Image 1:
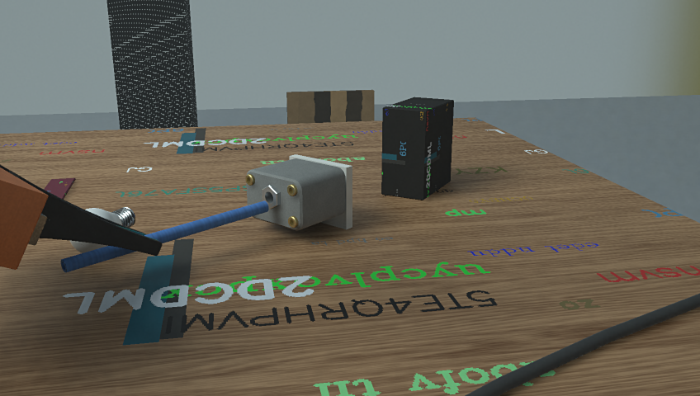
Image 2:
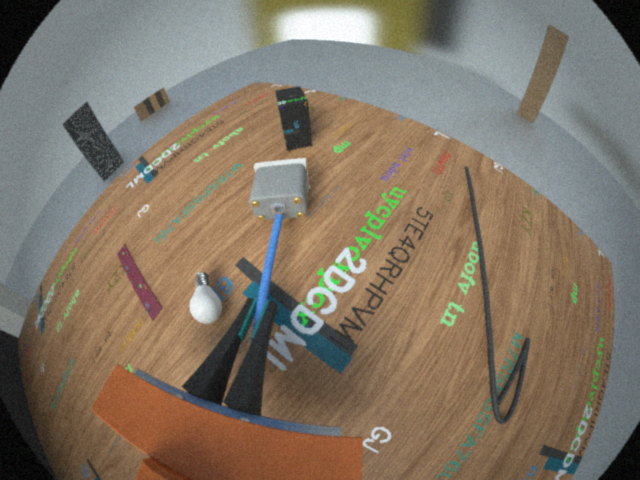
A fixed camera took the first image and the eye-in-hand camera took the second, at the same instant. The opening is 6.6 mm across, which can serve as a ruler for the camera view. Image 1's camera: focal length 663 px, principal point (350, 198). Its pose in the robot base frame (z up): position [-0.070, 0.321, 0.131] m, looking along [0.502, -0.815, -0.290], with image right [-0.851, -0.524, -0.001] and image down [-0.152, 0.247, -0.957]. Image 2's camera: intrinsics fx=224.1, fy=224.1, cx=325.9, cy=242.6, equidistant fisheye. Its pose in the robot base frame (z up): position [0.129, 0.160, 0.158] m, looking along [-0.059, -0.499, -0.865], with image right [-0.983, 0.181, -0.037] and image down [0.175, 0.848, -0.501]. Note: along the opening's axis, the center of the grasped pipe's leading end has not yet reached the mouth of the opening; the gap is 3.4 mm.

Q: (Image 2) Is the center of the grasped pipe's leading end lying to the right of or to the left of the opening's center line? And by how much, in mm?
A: right, 2 mm
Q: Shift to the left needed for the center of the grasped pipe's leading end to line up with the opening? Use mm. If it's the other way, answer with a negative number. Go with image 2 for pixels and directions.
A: 2
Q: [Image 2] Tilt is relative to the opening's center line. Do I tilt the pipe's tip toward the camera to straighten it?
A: No.
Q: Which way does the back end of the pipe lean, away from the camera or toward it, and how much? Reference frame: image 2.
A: Away from the camera, 4.0 degrees.
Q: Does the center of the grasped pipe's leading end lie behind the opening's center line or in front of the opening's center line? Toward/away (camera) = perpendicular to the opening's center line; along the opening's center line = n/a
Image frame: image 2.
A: behind
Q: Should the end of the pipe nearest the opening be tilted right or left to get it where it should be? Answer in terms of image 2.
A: left
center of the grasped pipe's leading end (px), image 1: (265, 206)
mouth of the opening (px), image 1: (269, 197)
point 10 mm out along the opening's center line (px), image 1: (255, 201)
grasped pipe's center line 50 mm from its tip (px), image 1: (184, 230)
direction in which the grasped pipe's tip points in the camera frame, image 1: [0.73, -0.23, 0.64]
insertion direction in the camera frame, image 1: [0.64, -0.22, 0.74]
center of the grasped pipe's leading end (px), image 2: (279, 216)
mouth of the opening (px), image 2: (278, 209)
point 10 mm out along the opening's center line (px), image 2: (277, 219)
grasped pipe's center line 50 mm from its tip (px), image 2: (266, 276)
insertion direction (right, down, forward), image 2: [-0.04, -0.86, 0.50]
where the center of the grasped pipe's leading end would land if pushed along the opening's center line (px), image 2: (279, 212)
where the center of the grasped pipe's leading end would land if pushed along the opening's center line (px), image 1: (269, 205)
